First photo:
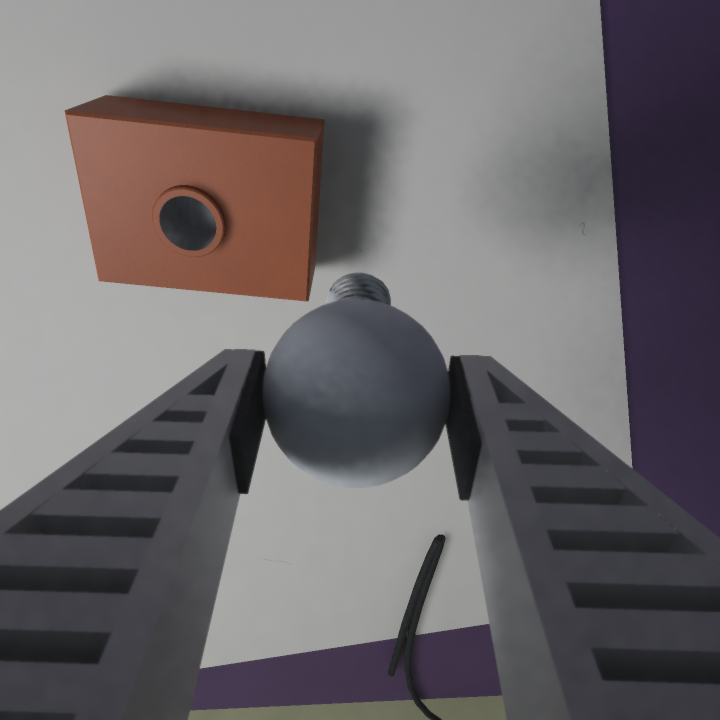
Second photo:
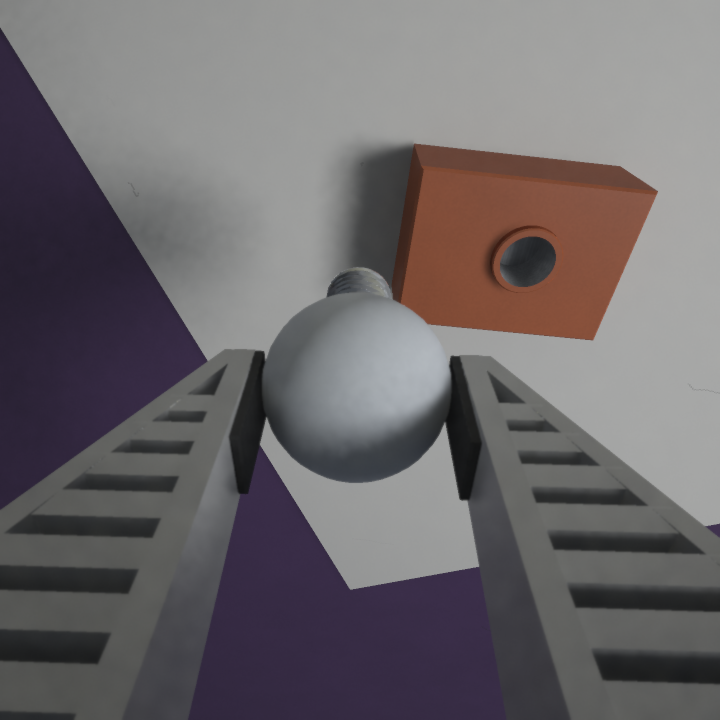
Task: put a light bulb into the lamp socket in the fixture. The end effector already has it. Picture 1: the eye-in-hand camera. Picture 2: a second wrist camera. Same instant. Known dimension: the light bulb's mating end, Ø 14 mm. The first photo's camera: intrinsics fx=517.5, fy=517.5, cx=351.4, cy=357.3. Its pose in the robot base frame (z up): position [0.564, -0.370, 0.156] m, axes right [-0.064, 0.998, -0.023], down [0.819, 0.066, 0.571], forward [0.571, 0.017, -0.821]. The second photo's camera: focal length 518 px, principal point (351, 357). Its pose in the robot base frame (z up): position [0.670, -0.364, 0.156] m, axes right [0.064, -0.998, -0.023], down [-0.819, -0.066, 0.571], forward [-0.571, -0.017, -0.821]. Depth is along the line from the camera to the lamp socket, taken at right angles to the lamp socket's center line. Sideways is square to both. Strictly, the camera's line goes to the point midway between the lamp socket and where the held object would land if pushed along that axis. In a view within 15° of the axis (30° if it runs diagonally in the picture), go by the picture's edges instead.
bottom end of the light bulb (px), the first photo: (358, 300)
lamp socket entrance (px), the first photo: (187, 224)
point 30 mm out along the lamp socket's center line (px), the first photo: (147, 275)
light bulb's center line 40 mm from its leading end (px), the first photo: (355, 425)
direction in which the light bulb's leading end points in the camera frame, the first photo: [0.02, -0.57, 0.82]
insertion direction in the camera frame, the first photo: [0.02, -0.57, 0.82]
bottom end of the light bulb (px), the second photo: (358, 295)
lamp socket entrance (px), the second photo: (527, 262)
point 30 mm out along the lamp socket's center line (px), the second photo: (562, 319)
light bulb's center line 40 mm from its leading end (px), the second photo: (355, 419)
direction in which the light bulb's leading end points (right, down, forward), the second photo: [0.02, -0.57, 0.82]
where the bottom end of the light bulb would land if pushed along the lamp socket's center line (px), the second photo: (360, 241)
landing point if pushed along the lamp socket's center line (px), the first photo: (360, 245)

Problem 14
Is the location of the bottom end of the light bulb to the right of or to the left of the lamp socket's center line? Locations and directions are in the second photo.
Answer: left

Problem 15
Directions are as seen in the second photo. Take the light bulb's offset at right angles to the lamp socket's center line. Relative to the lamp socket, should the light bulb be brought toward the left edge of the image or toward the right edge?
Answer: It should be brought toward the right edge.

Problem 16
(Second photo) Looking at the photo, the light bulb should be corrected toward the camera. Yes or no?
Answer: No

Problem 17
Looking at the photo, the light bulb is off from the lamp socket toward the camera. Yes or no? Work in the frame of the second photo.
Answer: Yes
